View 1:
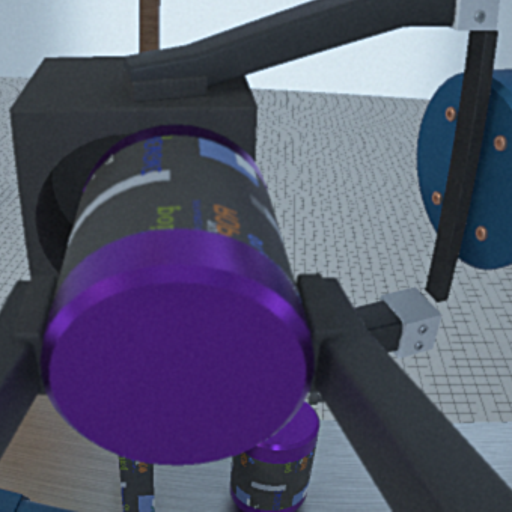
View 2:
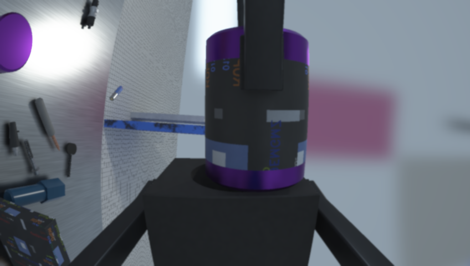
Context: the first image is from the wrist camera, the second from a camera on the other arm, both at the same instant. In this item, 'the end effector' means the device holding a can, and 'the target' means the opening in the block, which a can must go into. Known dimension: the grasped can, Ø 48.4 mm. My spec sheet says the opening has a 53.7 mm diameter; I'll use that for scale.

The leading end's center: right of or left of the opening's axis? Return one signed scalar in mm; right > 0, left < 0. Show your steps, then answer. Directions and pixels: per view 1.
Leading end at (175, 208), opening at (134, 226)
Gap along the axis ≈ 2.5 mm
Pushed straight in, it lands at (175, 204)
Its miss has a component of 40.7 px right
Scale that way ≈ 3.77 px/mm
Offset = 40.7 / 3.77 = 10.8 mm
Answer: 10.8
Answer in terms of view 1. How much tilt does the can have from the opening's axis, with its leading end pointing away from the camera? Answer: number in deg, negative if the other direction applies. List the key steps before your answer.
If it were straight, the can would be seen about 29° from end-on
It's seen about 28° from end-on
Its rear end leans 29 - 28 = 1° closer to the camera, so its leading end points farther from the camera
Answer: 1
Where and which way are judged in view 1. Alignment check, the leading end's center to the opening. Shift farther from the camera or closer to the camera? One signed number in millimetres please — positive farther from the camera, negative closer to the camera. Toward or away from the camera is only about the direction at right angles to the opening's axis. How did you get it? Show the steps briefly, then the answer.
View 1: leading end at (175, 208), opening at (134, 226)
View 2: leading end at (254, 174), opening at (240, 172)
Let g be the gap along the axis, d the offset away from view 1's camera, and s the offset to the right in view 1
s ≈ 10.8 mm
In view 1 it looks -5.6 mm out along the axis: 0.51 g + 0.86 d - 0.05 s = -5.6
In view 2 it looks -1.1 mm out along the axis: 0.95 g - 0.32 s = -1.1
Solving: g = 2.5 mm, d = -7.4 mm
Answer: 7.4
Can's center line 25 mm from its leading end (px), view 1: (176, 260)
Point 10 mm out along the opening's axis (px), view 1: (132, 246)
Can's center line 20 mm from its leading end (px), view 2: (256, 134)
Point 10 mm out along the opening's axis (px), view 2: (240, 154)
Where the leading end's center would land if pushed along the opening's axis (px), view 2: (254, 179)
